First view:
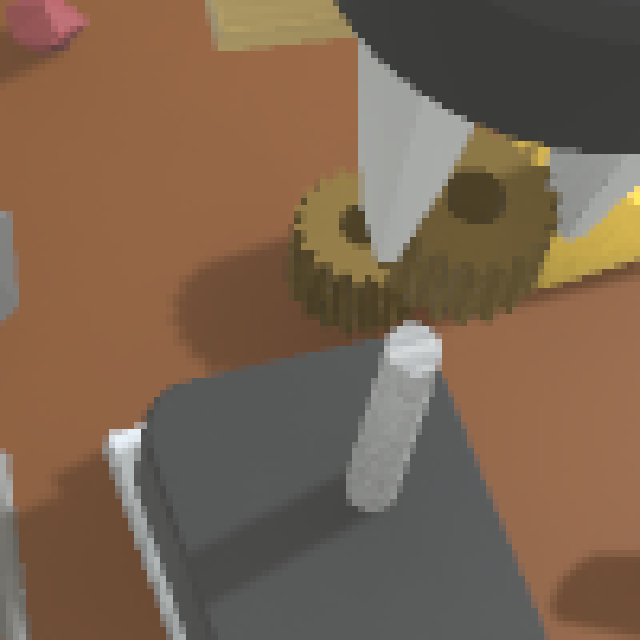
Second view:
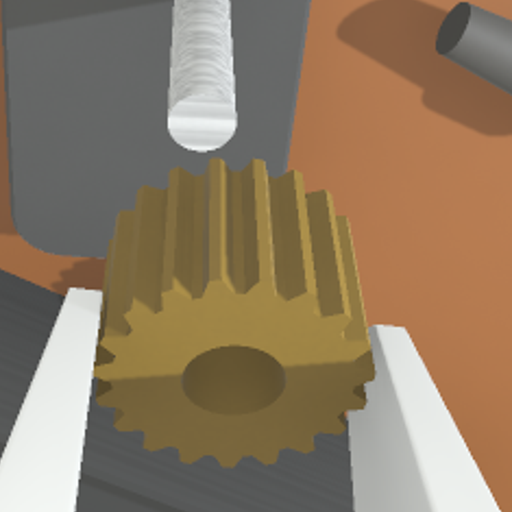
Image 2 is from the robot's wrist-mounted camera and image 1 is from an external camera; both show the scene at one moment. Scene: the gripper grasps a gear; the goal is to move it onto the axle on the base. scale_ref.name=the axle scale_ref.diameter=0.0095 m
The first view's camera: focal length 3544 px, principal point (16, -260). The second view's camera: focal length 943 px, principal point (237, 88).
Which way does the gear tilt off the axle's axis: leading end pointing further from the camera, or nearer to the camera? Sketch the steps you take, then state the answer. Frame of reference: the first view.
Leading end at (456, 250)
10 mm back along its center line: (467, 220)
If it were straight, that would be at (467, 218)
The difference has a component of 1.9 px nearer to the camera
At about 5.26 px/mm, that's 1.9 / 5.26 = 0.4 mm
Its rear end leans asin(0.4 / 10) = 2° that way, so its leading end points further from the camera
Answer: further

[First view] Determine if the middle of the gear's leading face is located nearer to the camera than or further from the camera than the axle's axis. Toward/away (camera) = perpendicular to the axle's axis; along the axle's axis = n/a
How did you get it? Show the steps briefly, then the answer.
The first view: leading end at (456, 250), axle at (414, 348)
The second view: leading end at (231, 253), axle at (202, 123)
Let g be the gap along the axis, d the offset away from the first view's camera, and s the offset to the right in the first view
s ≈ 1.7 mm
In the first view it looks 17.1 mm out along the axis: 0.52 g + 0.86 d = 17.1
In the second view it looks 14.6 mm out along the axis: 0.56 g - 0.64 d + 0.53 s = 14.6
Solving: g = 27.9 mm, d = 3.0 mm
Answer: further

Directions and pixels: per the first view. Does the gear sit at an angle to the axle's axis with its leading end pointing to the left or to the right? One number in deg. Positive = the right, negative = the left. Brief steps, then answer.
Leading end at (456, 250)
10 mm back along its center line: (467, 220)
If it were straight, that would be at (467, 218)
The difference has a component of 0.7 px to the right
At about 6.35 px/mm, that's 0.7 / 6.35 = 0.1 mm
Its rear end leans asin(0.1 / 10) = 1° that way, so its leading end points to the left
Answer: -1
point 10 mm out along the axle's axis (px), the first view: (423, 318)
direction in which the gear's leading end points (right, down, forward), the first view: [-0.07, 0.60, 0.80]
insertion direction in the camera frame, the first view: [-0.07, 0.63, 0.77]
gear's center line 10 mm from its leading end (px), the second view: (232, 321)
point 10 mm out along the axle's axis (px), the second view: (202, 166)
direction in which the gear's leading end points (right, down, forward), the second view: [-0.02, -0.55, 0.83]
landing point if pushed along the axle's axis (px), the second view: (225, 115)
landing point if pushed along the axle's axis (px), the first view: (429, 337)

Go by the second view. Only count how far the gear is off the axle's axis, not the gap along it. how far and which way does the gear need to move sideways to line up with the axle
3.3 mm left

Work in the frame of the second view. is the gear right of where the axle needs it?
yes
